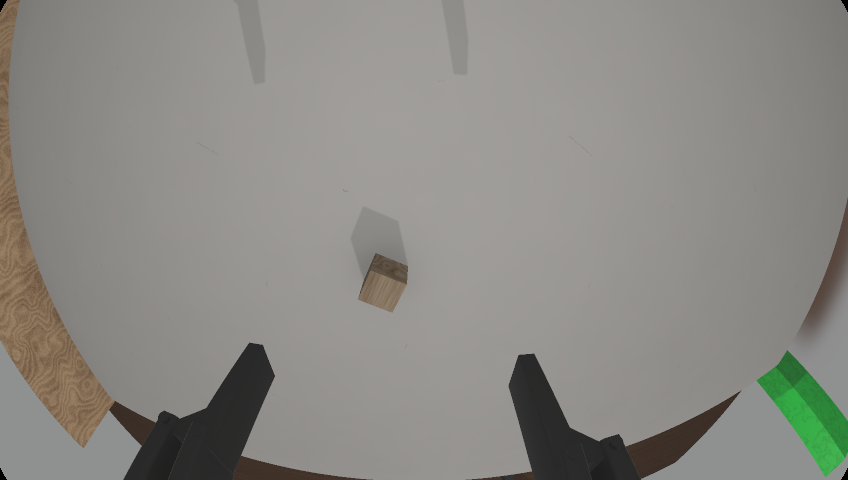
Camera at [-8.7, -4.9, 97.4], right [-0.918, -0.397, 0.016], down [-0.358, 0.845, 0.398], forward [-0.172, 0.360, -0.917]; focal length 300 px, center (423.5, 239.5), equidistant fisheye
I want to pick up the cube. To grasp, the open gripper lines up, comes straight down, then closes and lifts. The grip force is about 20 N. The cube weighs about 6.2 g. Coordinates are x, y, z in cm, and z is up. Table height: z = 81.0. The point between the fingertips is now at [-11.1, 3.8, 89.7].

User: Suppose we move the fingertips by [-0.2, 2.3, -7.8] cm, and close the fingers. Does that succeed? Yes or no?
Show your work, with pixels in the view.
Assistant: Open fingertips: [314, 299] and [466, 303]
Their height above the table: 0.8 cm
Way in: clear.
The fingers overlap it by 1.4 cm from their tips.
They meet a corner or a slope.
That's too steep for friction to hold.
Answer: No

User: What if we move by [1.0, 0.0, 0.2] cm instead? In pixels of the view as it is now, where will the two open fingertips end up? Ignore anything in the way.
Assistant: [245, 355] and [493, 370]

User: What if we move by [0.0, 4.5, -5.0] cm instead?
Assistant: [292, 348] and [451, 357]

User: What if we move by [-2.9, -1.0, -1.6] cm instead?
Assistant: [345, 344] and [563, 342]

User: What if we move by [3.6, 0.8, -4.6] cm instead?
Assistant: [241, 286] and [420, 296]

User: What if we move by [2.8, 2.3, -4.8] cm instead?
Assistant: [254, 309] and [424, 320]

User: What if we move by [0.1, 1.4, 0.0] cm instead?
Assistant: [266, 379] and [493, 391]

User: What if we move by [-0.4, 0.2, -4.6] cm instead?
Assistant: [307, 305] and [494, 310]

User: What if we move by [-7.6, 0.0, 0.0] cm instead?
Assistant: [437, 413] and [621, 389]
